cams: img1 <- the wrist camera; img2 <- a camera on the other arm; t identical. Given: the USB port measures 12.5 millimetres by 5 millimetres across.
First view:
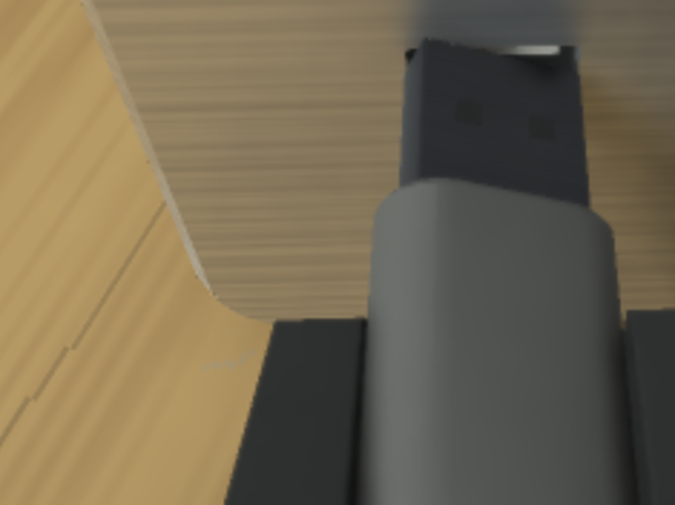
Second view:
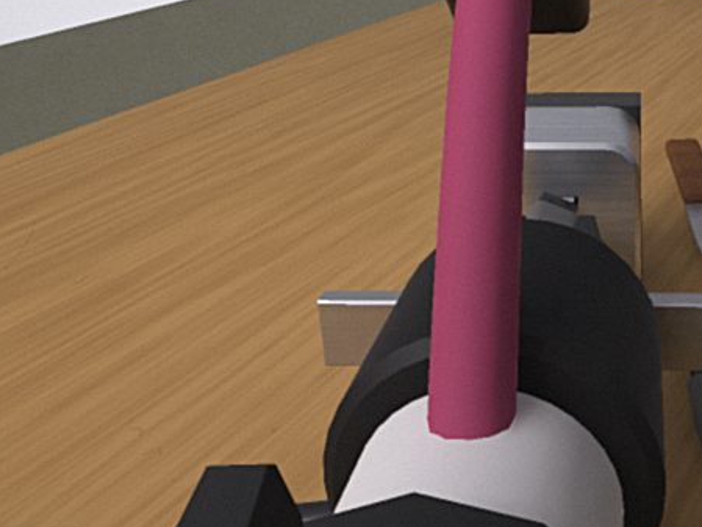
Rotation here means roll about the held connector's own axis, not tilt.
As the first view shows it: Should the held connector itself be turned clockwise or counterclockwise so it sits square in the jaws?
counterclockwise
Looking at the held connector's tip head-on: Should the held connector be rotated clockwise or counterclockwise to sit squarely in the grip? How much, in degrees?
clockwise, 22°
